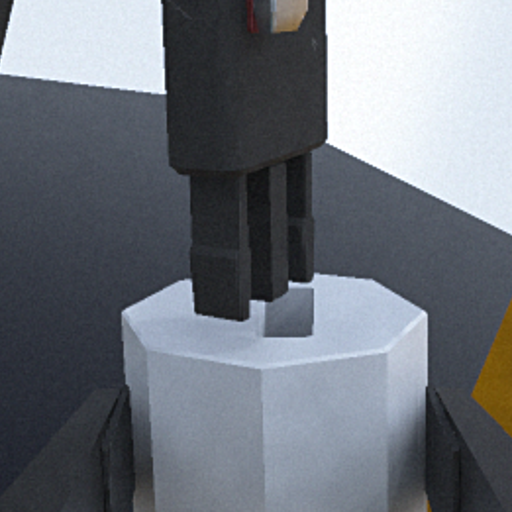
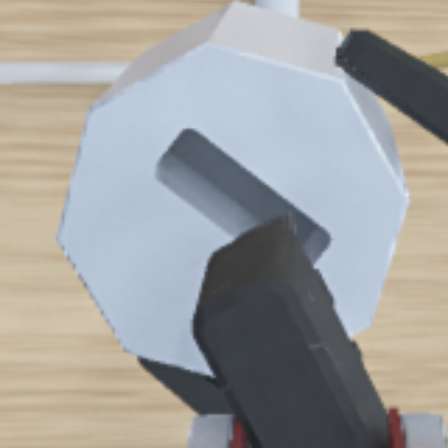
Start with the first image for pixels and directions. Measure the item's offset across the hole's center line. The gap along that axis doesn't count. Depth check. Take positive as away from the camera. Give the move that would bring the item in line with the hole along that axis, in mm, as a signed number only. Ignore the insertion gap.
+10.0
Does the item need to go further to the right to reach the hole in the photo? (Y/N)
Y
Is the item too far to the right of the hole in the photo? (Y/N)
N
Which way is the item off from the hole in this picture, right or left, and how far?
Left, 3.5 mm
